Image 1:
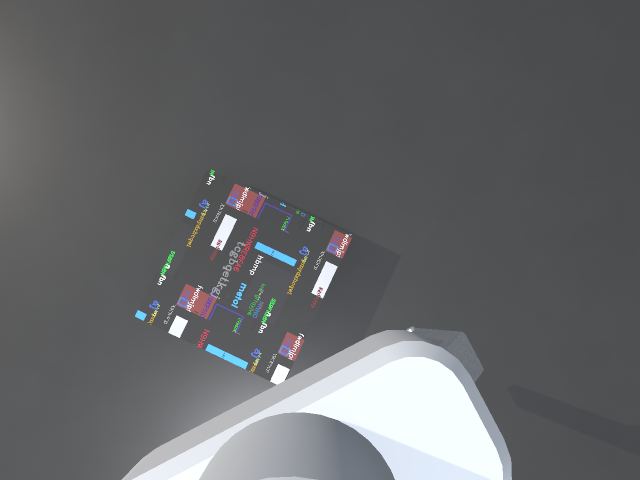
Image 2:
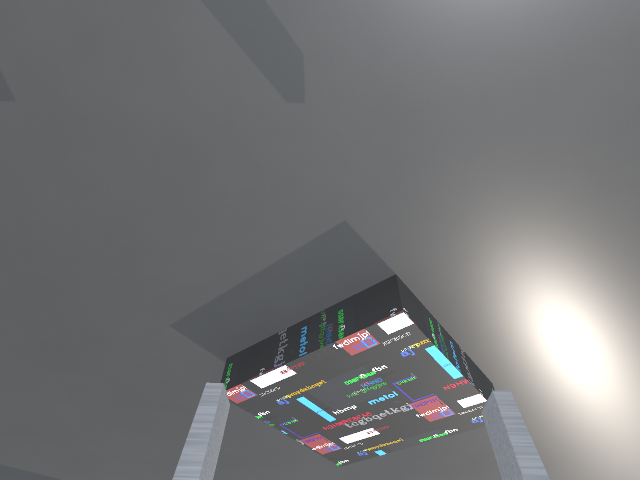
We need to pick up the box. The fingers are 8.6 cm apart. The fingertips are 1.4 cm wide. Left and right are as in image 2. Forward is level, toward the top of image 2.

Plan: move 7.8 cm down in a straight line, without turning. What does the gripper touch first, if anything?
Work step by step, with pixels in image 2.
Path of the gripper's tip: (355, 398) to (349, 248)
Height above the table: 6.1 cm to -1.7 cm
After 6.2 cm, a finger hits the table at (460, 262).
Answer: The table
